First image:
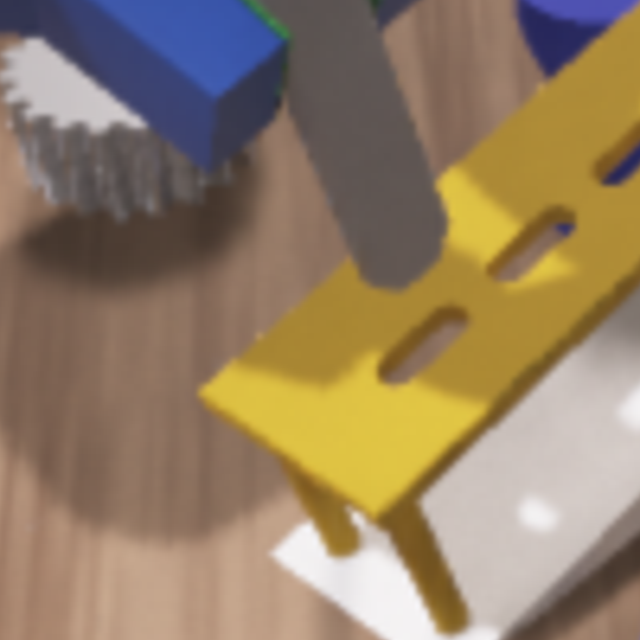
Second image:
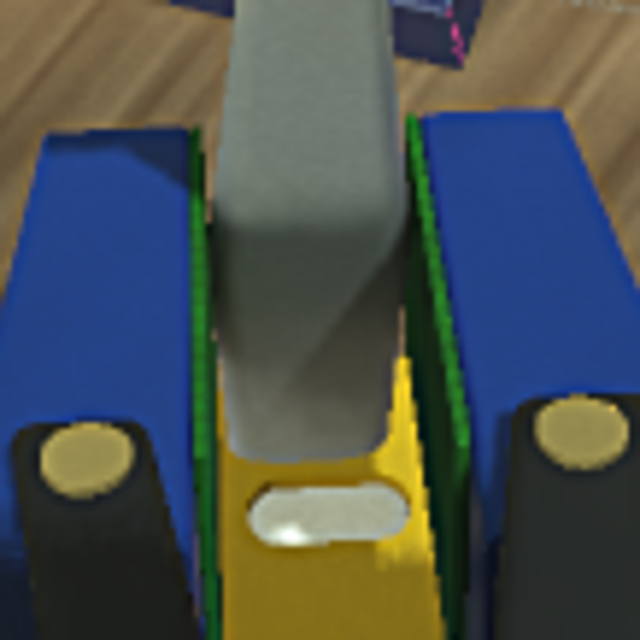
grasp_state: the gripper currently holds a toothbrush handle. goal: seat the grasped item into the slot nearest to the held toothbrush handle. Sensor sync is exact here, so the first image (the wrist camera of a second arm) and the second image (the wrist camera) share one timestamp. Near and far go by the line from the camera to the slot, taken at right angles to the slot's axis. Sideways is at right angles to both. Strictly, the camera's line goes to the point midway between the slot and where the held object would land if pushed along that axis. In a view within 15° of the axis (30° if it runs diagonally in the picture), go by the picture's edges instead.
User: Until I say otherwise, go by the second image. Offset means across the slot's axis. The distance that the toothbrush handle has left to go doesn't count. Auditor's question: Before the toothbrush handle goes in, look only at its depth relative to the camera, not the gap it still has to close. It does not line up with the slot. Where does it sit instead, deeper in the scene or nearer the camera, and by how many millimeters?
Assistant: Deeper in the scene, 1.4 mm
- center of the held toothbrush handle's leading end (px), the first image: [414, 270]
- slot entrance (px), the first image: [423, 344]
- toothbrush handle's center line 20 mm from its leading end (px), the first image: [366, 151]
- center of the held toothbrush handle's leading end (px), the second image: [307, 445]
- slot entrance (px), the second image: [329, 508]
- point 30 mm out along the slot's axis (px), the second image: [334, 394]
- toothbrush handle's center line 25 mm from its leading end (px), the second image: [308, 336]
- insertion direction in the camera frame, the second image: [0.00, 0.48, 0.87]
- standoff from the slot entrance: 13.1 mm
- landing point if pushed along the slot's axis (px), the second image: [307, 491]
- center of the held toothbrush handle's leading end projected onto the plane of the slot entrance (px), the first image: [442, 340]

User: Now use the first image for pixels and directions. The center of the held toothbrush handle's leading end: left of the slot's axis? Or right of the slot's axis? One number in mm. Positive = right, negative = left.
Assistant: +2.3
